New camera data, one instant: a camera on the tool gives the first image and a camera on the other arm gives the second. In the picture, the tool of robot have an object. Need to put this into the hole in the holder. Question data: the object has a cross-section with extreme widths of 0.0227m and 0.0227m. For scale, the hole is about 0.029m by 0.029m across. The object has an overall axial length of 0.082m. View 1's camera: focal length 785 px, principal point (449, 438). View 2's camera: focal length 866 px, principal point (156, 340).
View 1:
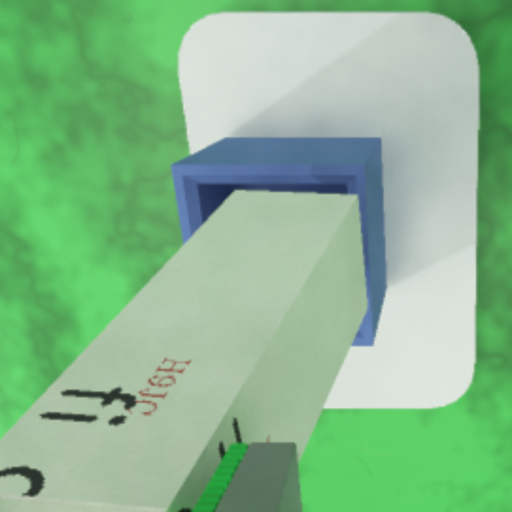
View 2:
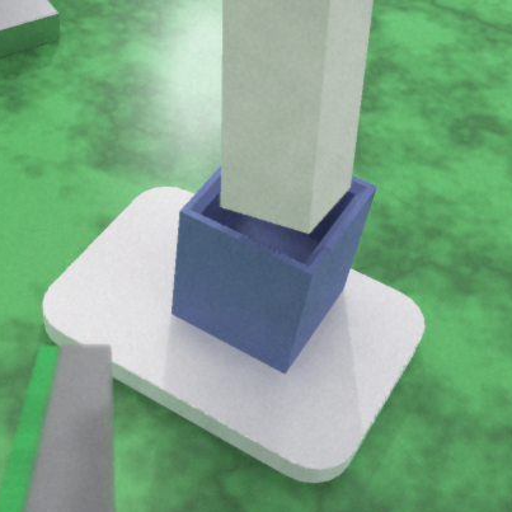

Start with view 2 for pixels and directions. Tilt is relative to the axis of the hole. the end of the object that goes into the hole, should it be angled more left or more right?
left

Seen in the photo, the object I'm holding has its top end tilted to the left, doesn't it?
Yes

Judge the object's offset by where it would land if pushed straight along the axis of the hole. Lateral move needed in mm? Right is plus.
-1.4 mm

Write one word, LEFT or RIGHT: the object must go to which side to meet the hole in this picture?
LEFT

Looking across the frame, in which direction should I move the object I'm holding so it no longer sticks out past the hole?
To the left.

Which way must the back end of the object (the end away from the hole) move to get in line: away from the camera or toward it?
Toward it

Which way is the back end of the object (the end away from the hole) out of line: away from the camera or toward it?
Away from the camera

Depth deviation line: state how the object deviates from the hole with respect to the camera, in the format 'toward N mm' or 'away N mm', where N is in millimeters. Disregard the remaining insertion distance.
toward 7.9 mm

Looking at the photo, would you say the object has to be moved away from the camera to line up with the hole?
Yes

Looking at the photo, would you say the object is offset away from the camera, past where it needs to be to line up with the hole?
No
